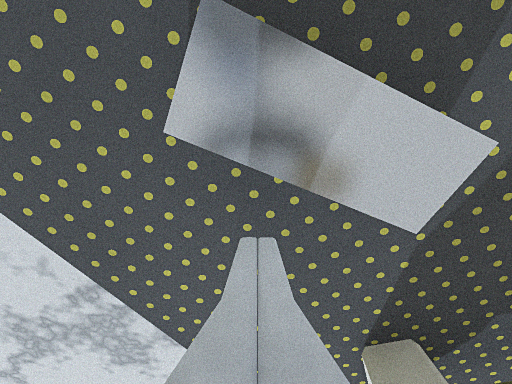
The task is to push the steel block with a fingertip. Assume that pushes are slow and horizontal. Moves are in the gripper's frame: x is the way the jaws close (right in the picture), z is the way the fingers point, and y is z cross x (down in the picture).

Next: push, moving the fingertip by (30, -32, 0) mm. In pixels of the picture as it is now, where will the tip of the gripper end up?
(357, 159)

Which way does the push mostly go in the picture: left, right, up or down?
right

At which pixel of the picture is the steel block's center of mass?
(322, 124)

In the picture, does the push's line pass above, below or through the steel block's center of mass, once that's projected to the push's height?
Below it

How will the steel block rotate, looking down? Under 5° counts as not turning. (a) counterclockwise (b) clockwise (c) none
a

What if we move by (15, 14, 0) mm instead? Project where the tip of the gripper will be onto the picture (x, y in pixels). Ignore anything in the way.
(298, 271)

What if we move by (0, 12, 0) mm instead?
(256, 267)

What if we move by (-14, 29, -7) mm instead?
(221, 312)

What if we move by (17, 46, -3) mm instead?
(296, 330)
